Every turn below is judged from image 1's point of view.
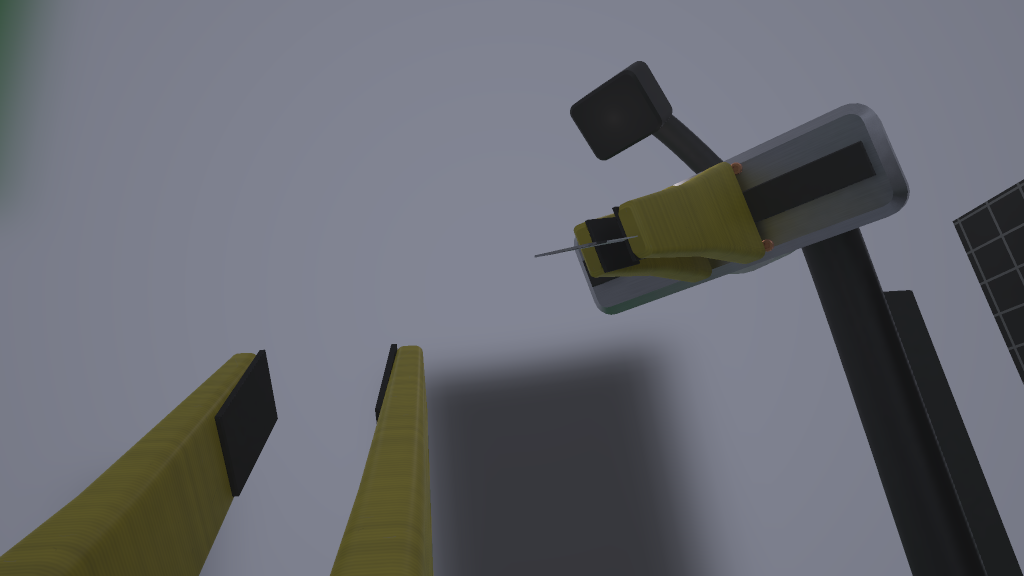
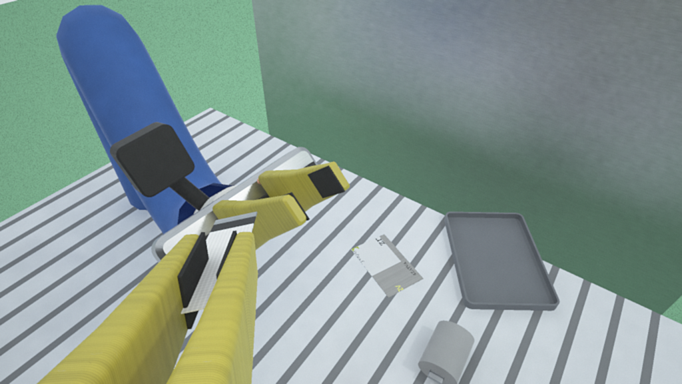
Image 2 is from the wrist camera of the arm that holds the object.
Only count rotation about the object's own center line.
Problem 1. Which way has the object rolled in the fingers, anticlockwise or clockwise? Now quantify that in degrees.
Clockwise, 10.4 degrees
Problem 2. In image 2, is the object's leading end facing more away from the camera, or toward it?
Away
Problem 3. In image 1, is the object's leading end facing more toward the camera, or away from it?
Toward
